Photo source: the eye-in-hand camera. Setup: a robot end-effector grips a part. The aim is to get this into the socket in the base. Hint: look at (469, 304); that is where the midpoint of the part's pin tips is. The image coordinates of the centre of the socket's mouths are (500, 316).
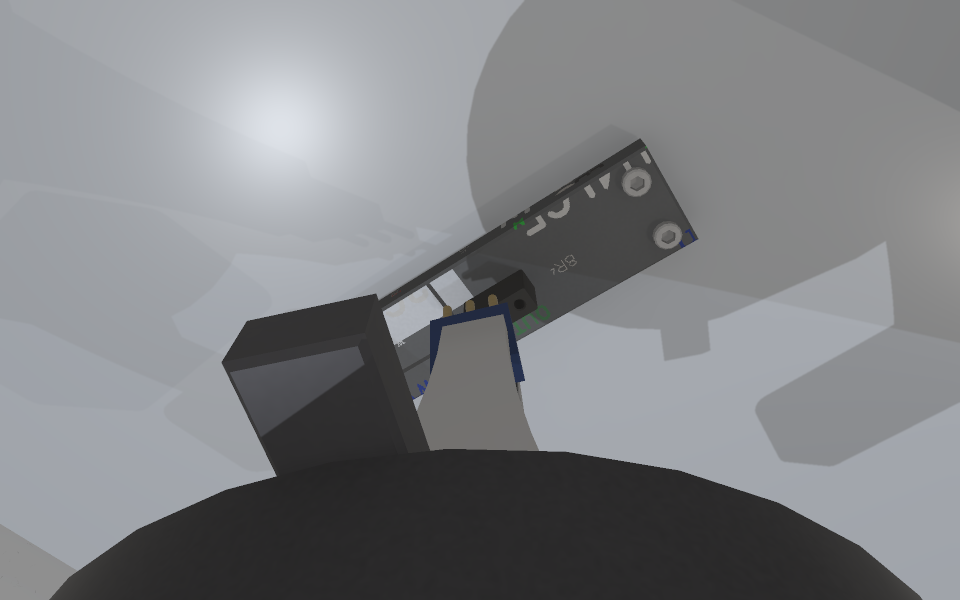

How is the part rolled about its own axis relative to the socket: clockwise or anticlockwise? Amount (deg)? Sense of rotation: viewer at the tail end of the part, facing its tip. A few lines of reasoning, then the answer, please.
Across its tip, its midline runs from (443, 310) to (496, 297)
Matched to the socket, that would run from (447, 318) to (492, 289)
So it's rolled about 21° clockwise
Answer: 21 deg clockwise
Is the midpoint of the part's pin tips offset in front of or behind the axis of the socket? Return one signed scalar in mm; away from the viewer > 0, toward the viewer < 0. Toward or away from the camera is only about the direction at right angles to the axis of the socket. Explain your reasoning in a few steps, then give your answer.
Tip at (469, 304), socket at (500, 316)
Gap along the axis ≈ 1.6 mm
Pushed straight in, it lands at (469, 300)
Its miss has a component of 15.7 px toward the viewer
Scale that way ≈ 3.97 px/mm
Offset = 15.7 / 3.97 = 4.0 mm
Answer: -4.0
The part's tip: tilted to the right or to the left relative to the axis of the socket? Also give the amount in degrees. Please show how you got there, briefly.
Tip at (469, 304)
10 mm back along its center line: (472, 326)
If it were straight, that would be at (469, 326)
The difference has a component of 3.3 px to the right
At about 4.87 px/mm, that's 3.3 / 4.87 = 0.7 mm
Its tail end leans asin(0.7 / 10) = 4° that way, so its tip points to the left
Answer: 4 deg left
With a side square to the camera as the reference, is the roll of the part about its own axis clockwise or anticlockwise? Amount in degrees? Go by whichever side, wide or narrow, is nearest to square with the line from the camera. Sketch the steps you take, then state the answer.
Across its tip, its midline runs from (443, 310) to (496, 297)
Square to the camera, that would run from (442, 307) to (497, 300)
So it's rolled about 8° anticlockwise
Answer: 8 deg anticlockwise
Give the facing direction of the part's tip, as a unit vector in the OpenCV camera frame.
[-0.06, -0.45, 0.89]
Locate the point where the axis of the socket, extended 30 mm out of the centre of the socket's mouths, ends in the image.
(503, 395)
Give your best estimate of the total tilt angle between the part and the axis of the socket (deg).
4
